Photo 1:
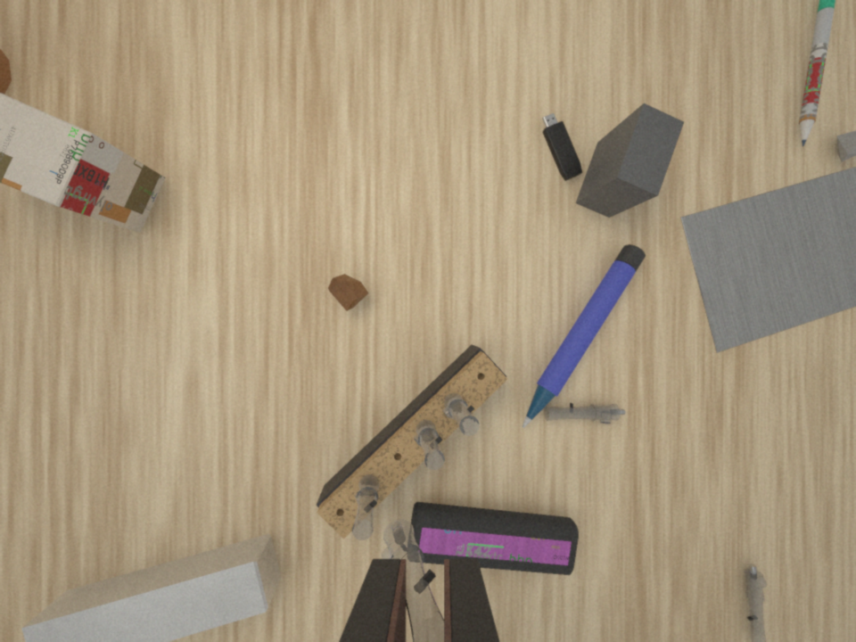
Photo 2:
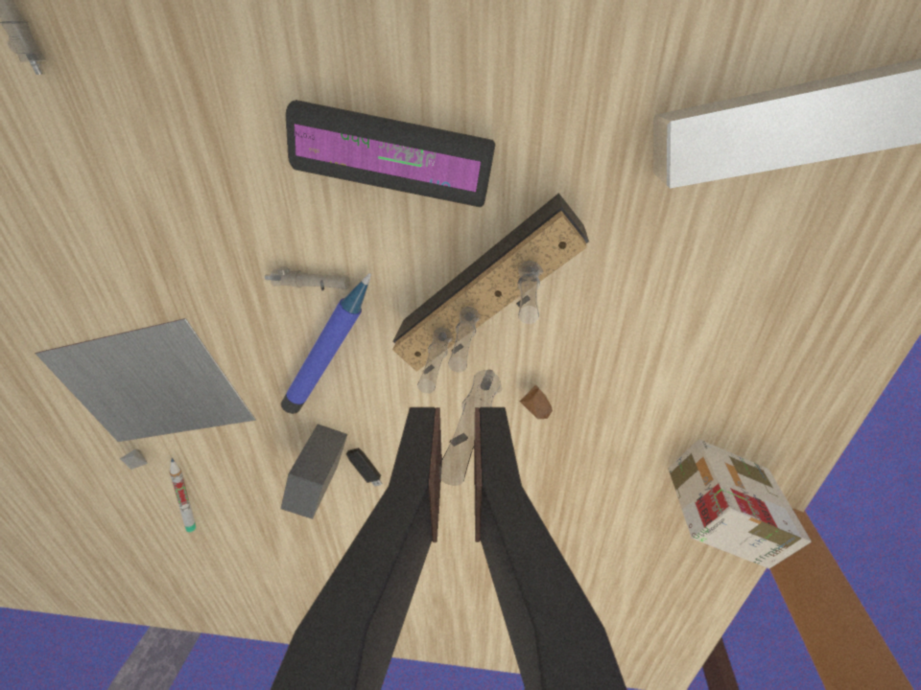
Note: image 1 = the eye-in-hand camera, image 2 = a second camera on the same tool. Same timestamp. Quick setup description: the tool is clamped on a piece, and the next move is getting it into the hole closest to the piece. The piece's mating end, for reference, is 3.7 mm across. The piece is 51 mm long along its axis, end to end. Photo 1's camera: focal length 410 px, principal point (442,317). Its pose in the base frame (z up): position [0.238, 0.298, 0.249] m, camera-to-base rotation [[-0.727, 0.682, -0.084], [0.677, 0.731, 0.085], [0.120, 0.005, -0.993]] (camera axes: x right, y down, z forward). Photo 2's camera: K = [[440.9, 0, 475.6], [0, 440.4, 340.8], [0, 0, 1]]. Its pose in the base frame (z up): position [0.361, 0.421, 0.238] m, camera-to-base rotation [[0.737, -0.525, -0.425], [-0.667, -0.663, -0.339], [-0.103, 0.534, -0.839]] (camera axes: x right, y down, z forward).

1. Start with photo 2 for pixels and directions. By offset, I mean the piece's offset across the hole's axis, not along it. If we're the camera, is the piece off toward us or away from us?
toward us
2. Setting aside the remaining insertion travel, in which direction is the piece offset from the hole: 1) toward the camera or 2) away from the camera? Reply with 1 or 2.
1
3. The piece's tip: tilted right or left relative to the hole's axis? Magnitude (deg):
Right, 8.6°
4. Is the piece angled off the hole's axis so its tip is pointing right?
Yes
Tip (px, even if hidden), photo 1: (396,526)
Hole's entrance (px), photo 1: (397,456)
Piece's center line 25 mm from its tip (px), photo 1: (409,569)
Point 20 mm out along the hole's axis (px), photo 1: (398,471)
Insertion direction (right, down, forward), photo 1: [-0.12, -0.01, 0.99]
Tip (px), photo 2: (490,373)
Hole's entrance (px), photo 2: (498,293)
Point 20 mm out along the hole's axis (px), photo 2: (495,312)
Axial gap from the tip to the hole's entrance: 69 mm
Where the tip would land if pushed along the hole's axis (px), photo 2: (500,292)
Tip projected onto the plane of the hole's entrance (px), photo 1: (395,458)
